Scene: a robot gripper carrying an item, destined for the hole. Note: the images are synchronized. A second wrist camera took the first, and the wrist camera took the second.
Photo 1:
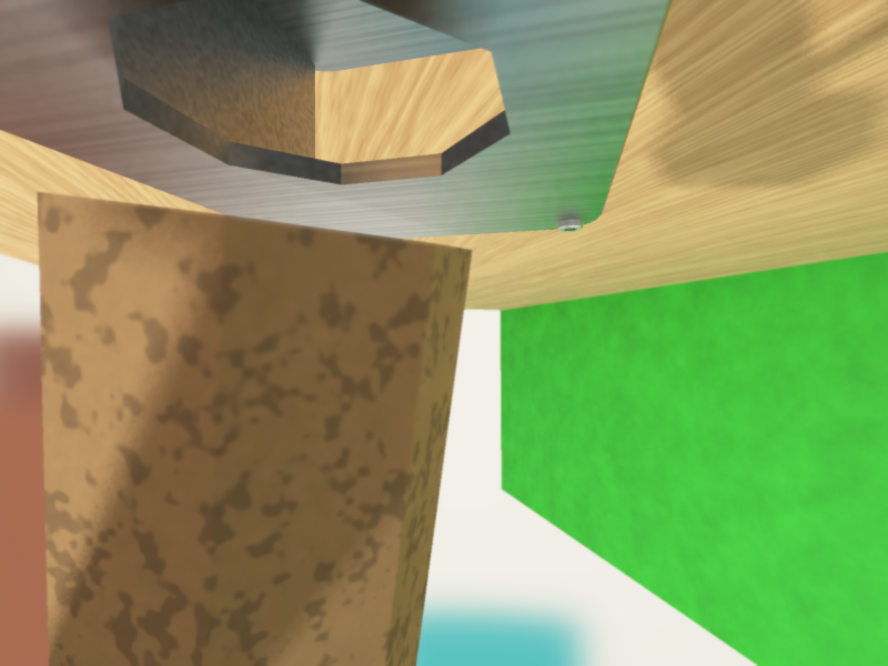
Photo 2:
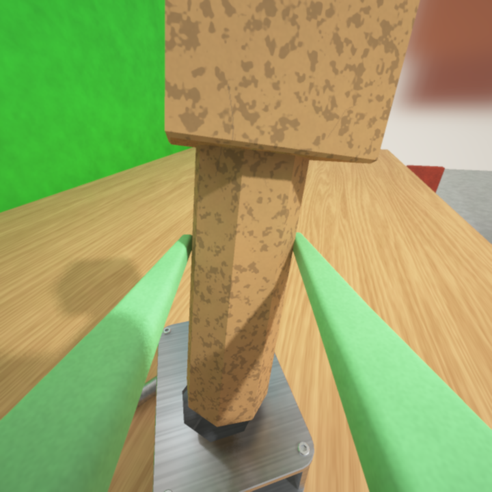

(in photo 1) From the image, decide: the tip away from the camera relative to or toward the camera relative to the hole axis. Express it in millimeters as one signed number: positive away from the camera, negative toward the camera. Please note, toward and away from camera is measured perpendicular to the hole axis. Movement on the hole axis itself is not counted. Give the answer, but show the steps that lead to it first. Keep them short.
Photo 1: tip at (285,225), hole at (328,122)
Photo 2: tip at (226,385), hole at (220,395)
Let g be the gap along the axis, d the offset away from photo 1's camera, and s the offset to the right in photo 1
s ≈ -4.1 mm
In photo 1 it looks 9.7 mm out along the axis: 0.91 g + 0.42 d + 0.02 s = 9.7
In photo 2 it looks 3.3 mm out along the axis: 0.49 g + 0.78 d + 0.4 s = 3.3
Solving: g = 11.0 mm, d = -0.6 mm
=> -0.6

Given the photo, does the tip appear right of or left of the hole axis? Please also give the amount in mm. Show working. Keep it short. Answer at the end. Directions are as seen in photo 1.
Tip at (285,225), hole at (328,122)
Gap along the axis ≈ 11.0 mm
Pushed straight in, it lands at (285,114)
Its miss has a component of 43.0 px left
Scale that way ≈ 10.45 px/mm
Offset = 43.0 / 10.45 = 4.1 mm
=> left, 4.1 mm

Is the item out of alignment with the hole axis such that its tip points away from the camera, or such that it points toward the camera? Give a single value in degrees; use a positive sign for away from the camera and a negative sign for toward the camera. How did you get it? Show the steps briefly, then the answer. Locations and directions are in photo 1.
If it were straight, the item would be seen about 77° from end-on
It's seen about 90° from end-on
Its back end leans 90 - 77 = 13° away from the camera, so its tip points toward the camera
=> -13

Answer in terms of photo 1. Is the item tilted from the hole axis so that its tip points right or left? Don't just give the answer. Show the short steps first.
Tip at (285,225)
30 mm back along its center line: (267,504)
If it were straight, that would be at (285,533)
The difference has a component of 22.0 px left
At about 10.34 px/mm, that's 22.0 / 10.34 = 2.1 mm
Its back end leans asin(2.1 / 30) = 4° that way, so its tip points right
=> right
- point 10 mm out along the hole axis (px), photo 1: (328,219)
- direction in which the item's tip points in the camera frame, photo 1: [0.13, -0.98, -0.17]
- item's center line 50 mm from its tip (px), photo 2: (236,289)
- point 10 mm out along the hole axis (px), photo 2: (218,383)
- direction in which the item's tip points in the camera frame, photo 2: [-0.11, 0.94, 0.32]
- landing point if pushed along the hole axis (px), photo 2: (227,399)
